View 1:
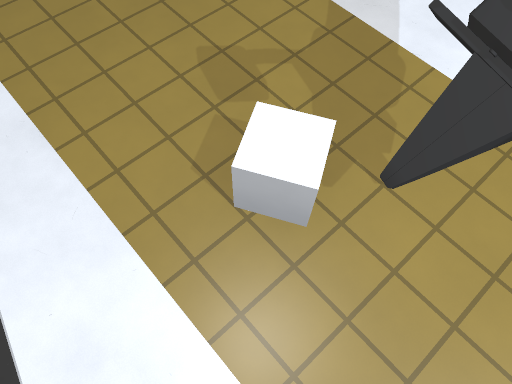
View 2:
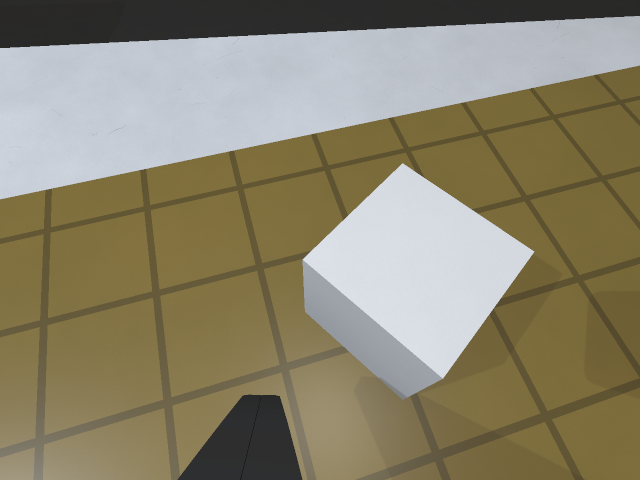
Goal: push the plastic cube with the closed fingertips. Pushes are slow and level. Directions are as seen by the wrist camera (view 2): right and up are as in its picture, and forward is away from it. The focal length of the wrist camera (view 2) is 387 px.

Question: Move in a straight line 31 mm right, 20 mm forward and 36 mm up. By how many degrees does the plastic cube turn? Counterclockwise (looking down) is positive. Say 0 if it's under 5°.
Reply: -11

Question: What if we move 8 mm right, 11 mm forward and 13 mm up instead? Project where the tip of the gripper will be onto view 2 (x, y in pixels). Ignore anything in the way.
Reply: (291, 345)

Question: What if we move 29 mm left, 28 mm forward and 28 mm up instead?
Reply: (193, 292)

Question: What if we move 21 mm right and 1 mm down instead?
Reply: (334, 403)

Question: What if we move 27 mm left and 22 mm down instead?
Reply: (168, 478)

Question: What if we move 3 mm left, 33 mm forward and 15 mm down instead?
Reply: (267, 403)

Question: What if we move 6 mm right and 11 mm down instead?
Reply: (284, 439)
